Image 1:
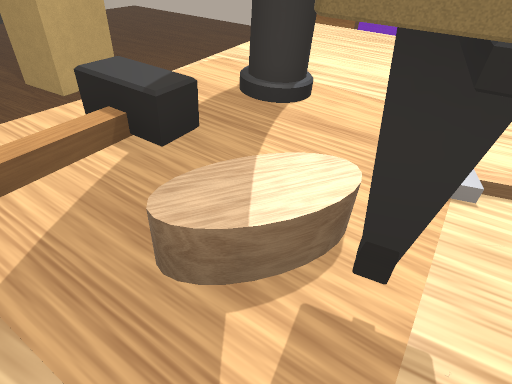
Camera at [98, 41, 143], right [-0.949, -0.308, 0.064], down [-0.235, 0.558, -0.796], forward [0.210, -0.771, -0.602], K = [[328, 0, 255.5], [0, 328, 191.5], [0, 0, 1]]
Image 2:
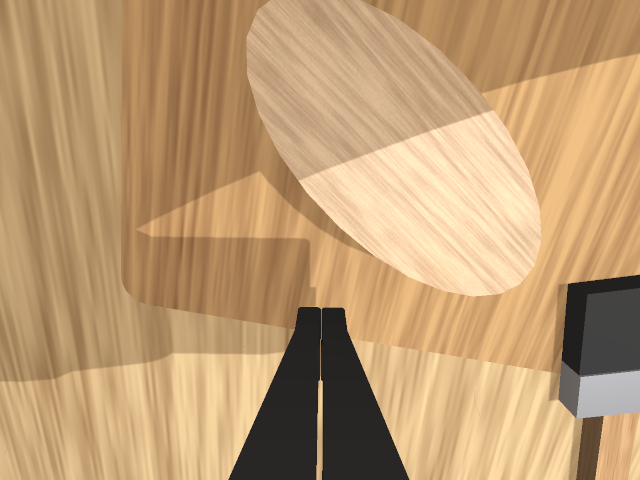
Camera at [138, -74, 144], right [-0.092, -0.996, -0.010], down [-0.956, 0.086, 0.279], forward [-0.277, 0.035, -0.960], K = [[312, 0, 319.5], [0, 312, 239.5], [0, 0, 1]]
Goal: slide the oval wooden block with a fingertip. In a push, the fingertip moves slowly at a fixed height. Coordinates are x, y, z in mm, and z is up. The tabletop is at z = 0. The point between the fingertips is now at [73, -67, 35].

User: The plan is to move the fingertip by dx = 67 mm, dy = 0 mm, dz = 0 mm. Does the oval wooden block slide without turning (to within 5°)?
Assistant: No.

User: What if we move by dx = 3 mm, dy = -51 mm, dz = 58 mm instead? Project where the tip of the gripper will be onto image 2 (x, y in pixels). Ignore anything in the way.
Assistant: [564, 439]

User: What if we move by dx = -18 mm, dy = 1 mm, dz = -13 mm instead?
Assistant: [322, 342]
